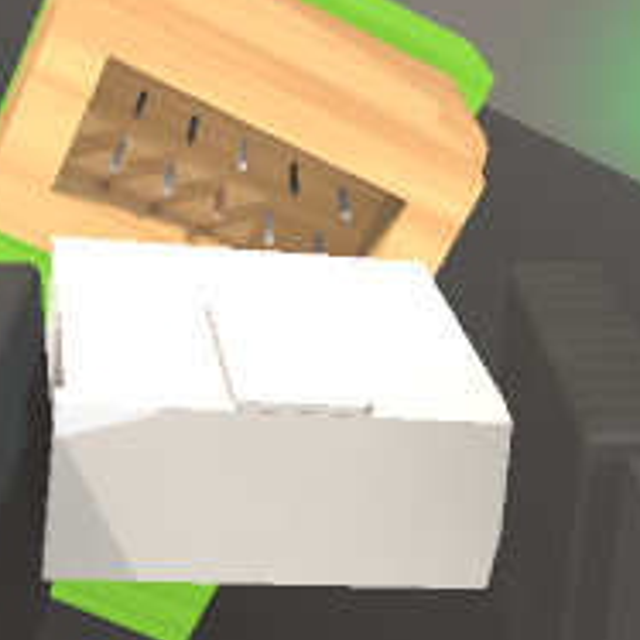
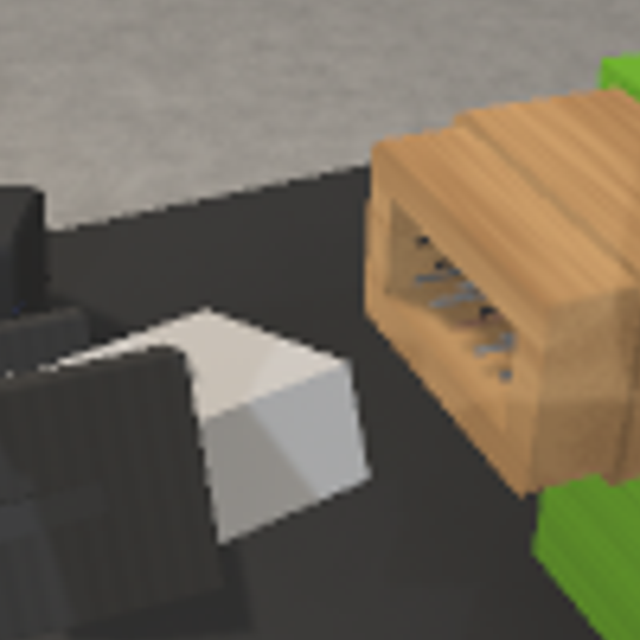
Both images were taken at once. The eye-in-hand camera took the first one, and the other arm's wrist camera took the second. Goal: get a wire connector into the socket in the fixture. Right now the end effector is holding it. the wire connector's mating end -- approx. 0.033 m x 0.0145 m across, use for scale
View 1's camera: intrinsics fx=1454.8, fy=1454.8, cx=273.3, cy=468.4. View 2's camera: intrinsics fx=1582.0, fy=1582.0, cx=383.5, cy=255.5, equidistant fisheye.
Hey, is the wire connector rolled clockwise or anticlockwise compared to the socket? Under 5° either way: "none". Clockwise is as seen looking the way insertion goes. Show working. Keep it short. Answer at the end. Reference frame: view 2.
Across its leading end, its midline runs from (273, 333) to (294, 443)
Matched to the socket, that would run from (284, 340) to (284, 435)
So it's rolled about 18° anticlockwise
Answer: Anticlockwise
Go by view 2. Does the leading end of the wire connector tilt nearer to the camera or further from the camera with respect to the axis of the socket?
Further
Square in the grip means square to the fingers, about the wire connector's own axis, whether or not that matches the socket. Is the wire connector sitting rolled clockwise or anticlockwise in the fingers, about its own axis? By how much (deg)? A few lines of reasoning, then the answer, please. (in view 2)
Across its leading end, its midline runs from (273, 333) to (294, 443)
Square in the fingers, that would run from (269, 332) to (299, 444)
So it's rolled about 8° clockwise
Answer: 8° clockwise
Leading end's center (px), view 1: (231, 322)
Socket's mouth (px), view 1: (229, 196)
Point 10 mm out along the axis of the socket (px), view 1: (227, 224)
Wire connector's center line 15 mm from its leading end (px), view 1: (256, 403)
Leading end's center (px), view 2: (284, 389)
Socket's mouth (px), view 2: (445, 310)
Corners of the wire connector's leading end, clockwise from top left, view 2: (208, 309), (350, 361), (370, 478), (228, 412)
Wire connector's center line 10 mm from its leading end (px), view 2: (214, 416)
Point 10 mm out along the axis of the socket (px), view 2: (374, 326)
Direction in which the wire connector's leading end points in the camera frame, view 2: [0.80, -0.29, 0.52]
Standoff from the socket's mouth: 23.3 mm
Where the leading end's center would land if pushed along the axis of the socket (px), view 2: (453, 350)
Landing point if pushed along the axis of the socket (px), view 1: (237, 243)
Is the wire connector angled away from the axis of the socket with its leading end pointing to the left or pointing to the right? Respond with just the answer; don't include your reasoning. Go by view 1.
Left
